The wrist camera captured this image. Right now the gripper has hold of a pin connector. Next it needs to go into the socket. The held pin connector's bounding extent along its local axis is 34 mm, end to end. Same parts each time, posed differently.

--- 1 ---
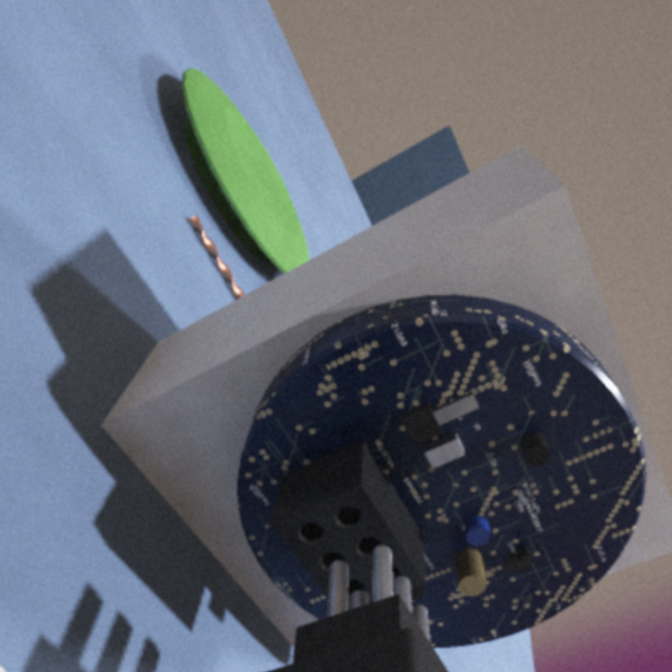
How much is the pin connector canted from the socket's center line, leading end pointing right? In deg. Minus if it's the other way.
-1.2
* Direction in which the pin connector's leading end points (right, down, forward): [-0.02, -0.62, 0.79]

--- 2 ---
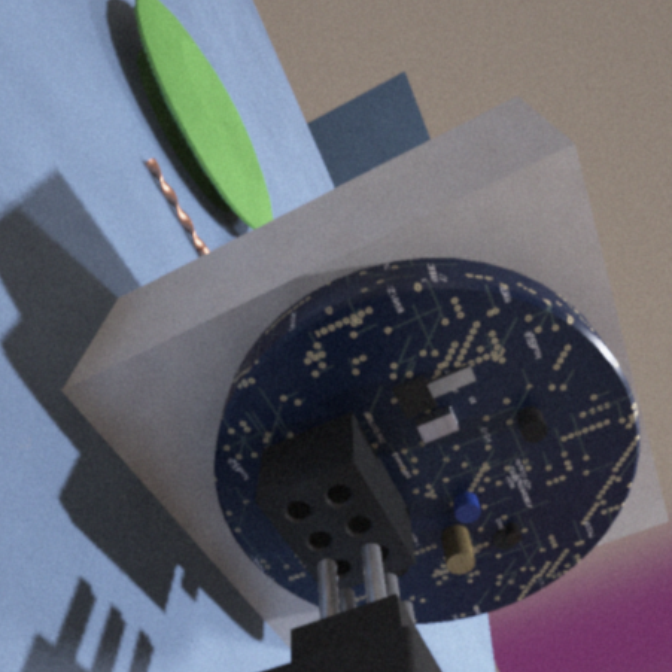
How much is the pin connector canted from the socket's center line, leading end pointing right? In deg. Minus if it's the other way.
-2.6
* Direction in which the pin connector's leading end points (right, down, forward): [-0.10, -0.64, 0.76]

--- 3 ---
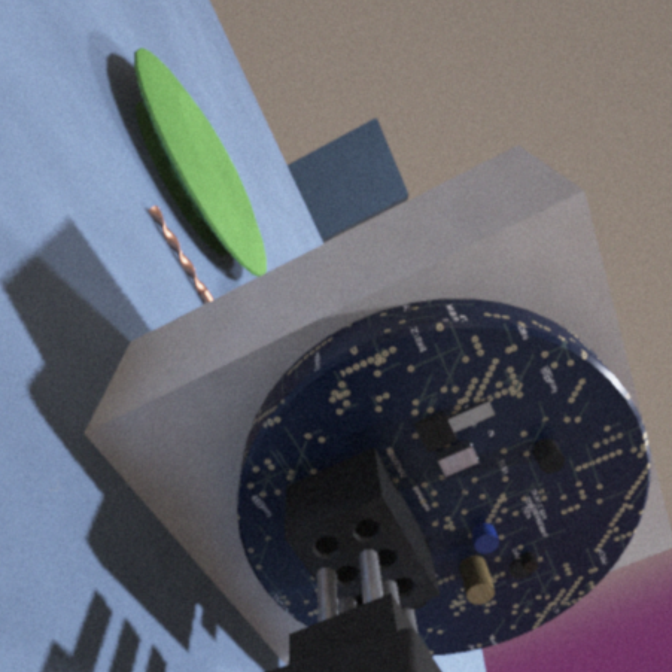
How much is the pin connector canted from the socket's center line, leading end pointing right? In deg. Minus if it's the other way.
-0.3
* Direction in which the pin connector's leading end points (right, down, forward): [-0.10, -0.58, 0.81]

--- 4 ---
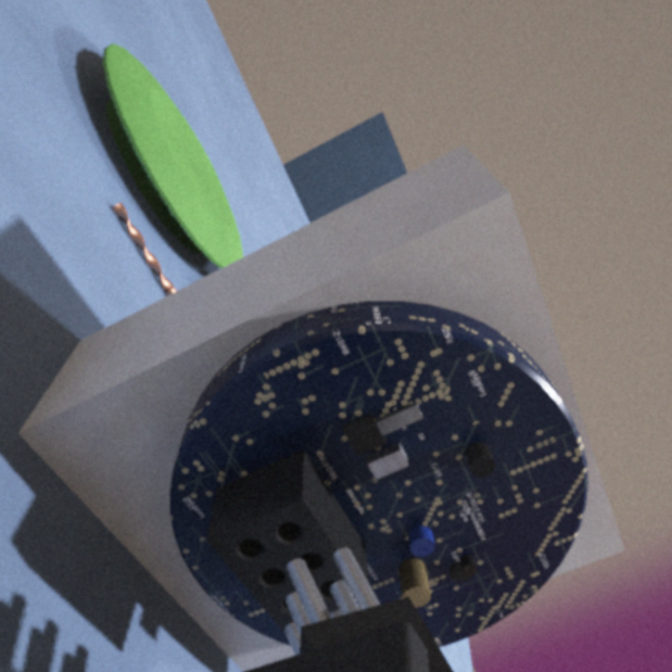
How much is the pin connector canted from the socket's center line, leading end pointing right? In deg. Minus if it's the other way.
-20.1
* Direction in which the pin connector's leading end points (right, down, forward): [-0.41, -0.63, 0.66]

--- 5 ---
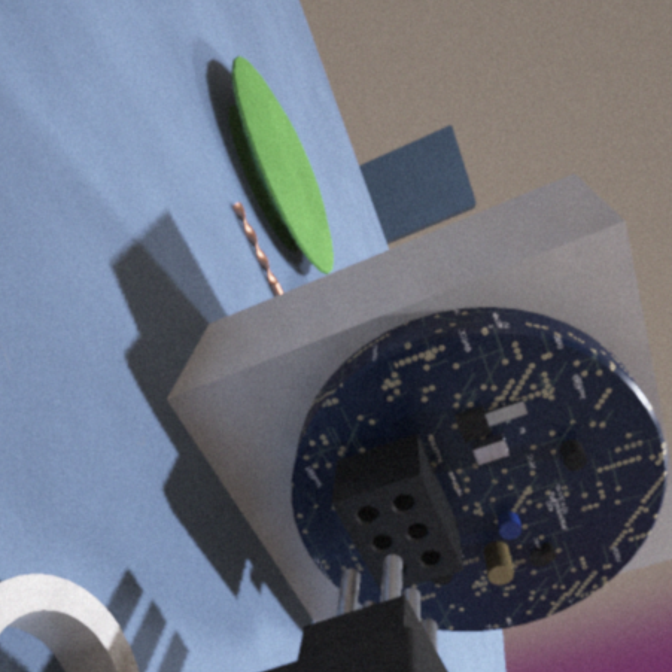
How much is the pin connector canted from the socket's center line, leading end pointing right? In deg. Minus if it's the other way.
2.0
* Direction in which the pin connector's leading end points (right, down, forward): [0.04, -0.54, 0.84]

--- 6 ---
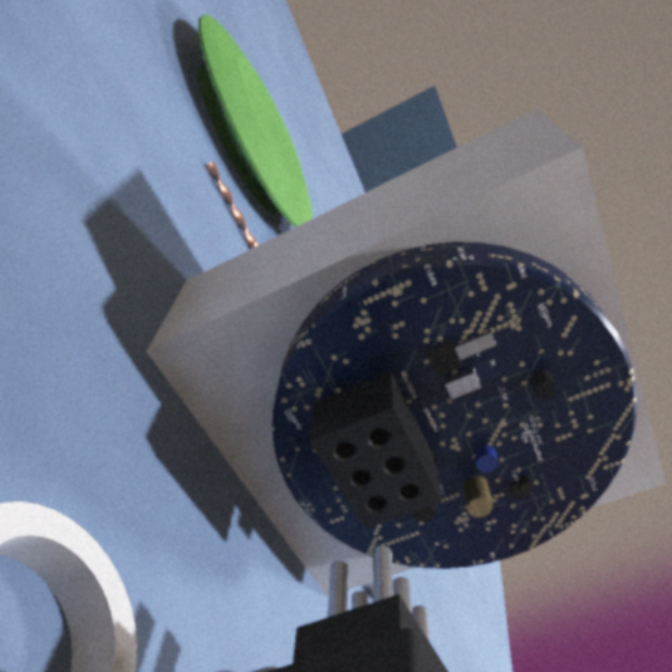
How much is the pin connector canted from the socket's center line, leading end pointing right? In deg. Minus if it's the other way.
0.0
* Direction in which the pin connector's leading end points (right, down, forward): [-0.02, -0.62, 0.79]

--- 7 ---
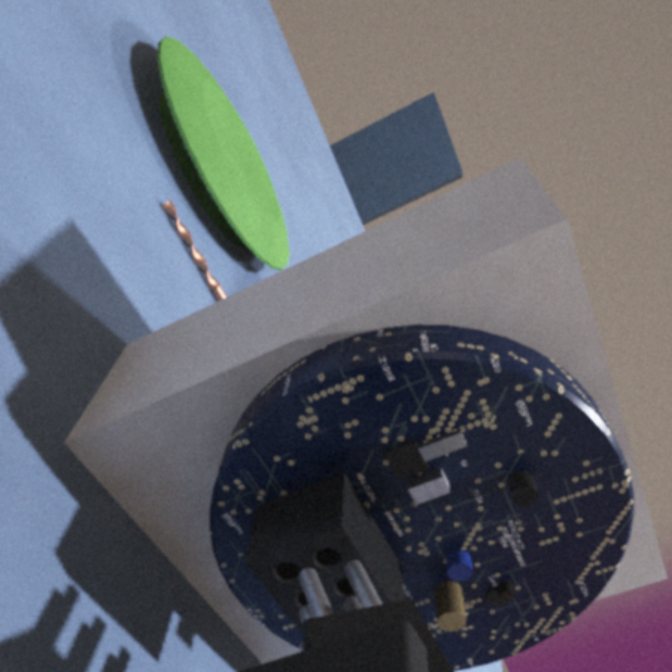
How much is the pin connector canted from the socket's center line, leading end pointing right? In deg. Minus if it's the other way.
-18.2
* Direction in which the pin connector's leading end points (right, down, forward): [-0.34, -0.51, 0.79]

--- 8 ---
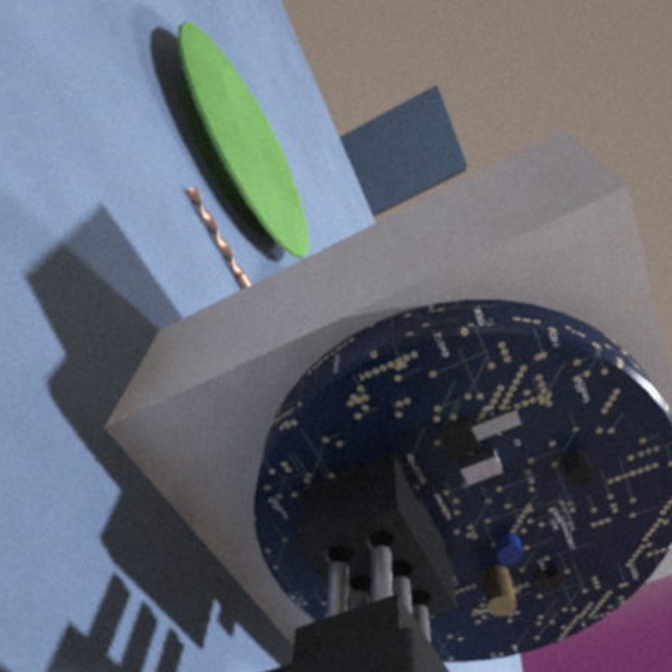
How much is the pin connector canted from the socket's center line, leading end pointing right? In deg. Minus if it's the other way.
0.0
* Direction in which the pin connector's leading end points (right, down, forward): [-0.02, -0.62, 0.79]
